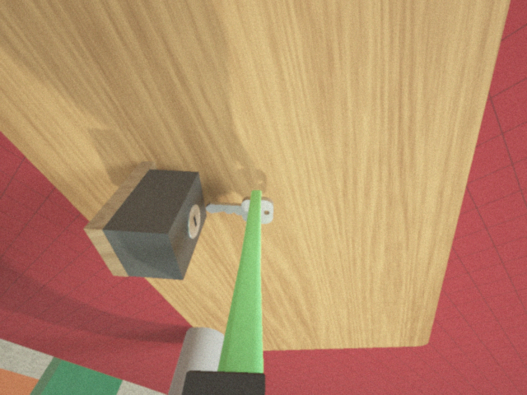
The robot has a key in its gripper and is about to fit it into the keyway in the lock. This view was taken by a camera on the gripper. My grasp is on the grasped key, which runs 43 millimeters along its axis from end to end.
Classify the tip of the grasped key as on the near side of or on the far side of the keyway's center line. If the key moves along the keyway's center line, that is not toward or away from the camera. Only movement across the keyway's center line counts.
Far side

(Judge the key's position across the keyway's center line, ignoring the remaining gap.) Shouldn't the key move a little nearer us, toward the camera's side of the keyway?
Yes

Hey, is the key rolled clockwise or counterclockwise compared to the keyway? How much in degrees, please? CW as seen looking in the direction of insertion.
Unclear from this view: somewhere between 21 degrees clockwise and 16 degrees counterclockwise. A closer look or another angle would help.

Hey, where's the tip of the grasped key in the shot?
(206, 207)

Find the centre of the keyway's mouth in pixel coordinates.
(195, 221)

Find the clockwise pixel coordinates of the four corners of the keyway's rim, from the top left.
(194, 214), (196, 224), (195, 228), (193, 217)

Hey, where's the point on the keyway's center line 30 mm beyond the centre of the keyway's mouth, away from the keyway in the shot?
(243, 224)

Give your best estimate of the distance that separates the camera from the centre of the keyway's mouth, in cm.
16.2 cm

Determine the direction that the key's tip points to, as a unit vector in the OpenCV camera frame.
[-1.00, -0.05, 0.06]

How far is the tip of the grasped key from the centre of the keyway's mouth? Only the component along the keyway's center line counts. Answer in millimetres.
4.1 mm

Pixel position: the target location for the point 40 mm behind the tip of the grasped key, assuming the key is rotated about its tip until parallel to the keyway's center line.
(268, 211)

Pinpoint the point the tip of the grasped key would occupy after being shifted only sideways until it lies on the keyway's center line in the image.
(201, 221)

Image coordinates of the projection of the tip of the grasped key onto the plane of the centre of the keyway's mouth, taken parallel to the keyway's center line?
(200, 207)
